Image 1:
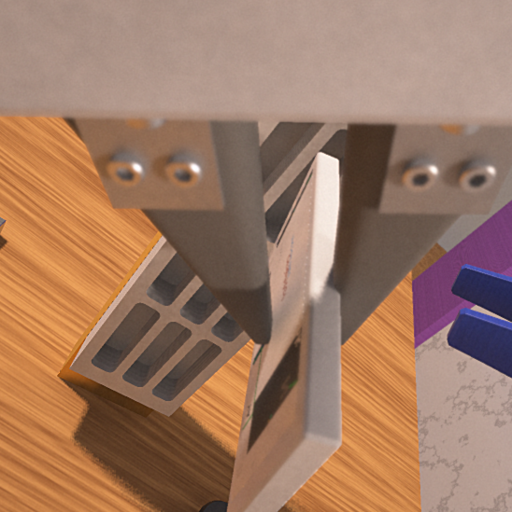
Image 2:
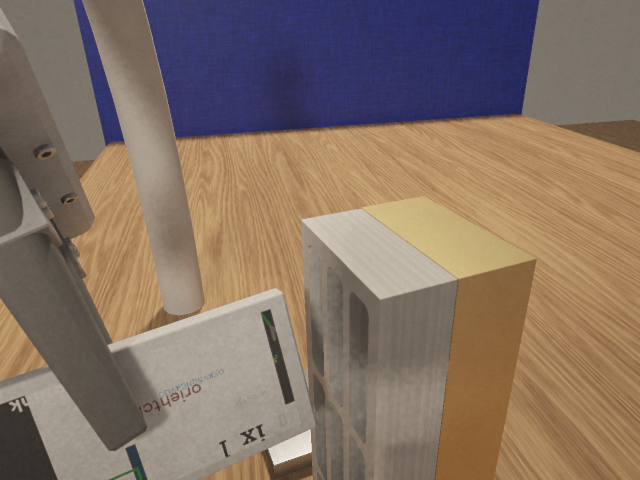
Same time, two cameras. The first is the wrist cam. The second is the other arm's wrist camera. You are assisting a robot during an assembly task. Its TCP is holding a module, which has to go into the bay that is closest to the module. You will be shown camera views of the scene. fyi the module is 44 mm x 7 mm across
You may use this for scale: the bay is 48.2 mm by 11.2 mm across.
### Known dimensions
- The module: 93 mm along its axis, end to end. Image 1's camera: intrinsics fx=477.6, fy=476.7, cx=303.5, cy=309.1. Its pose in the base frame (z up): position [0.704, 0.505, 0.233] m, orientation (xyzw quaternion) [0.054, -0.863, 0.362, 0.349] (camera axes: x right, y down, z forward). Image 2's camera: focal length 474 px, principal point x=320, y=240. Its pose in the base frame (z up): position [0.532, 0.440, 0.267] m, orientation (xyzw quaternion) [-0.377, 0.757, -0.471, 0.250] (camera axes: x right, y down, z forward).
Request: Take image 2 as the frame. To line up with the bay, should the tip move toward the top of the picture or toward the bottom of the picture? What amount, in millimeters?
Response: up, 2 mm
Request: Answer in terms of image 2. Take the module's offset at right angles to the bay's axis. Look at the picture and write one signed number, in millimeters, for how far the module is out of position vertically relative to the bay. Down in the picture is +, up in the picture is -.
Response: +2 mm
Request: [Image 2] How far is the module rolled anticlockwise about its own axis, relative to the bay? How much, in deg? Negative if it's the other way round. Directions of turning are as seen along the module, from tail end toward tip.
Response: 17
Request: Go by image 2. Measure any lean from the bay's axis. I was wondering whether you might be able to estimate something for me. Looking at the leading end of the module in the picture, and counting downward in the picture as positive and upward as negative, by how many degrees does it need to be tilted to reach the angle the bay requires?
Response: +6°
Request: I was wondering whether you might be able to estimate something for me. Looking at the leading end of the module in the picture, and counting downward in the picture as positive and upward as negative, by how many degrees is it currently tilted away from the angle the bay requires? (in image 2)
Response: -6°
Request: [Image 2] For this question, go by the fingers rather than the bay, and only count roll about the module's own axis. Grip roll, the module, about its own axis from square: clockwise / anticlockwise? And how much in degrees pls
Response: clockwise, 22°
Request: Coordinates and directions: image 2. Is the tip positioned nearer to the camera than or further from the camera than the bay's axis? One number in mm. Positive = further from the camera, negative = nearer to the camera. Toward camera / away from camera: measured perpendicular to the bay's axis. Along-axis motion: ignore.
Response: 2
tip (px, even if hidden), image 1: x=300, y=213
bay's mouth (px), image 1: x=305, y=190
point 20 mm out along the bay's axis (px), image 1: x=304, y=219
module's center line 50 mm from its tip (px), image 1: x=289, y=325
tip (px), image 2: x=297, y=357
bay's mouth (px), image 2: x=335, y=340
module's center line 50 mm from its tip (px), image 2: x=125, y=426
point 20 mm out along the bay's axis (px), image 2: x=272, y=357
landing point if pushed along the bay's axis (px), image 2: x=335, y=346
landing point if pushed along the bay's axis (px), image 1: x=301, y=196
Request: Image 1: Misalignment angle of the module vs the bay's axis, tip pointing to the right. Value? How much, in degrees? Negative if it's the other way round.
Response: 1
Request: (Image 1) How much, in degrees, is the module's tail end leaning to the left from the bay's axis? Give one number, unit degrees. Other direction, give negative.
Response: 1
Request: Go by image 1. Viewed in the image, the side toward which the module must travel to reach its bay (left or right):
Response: Right
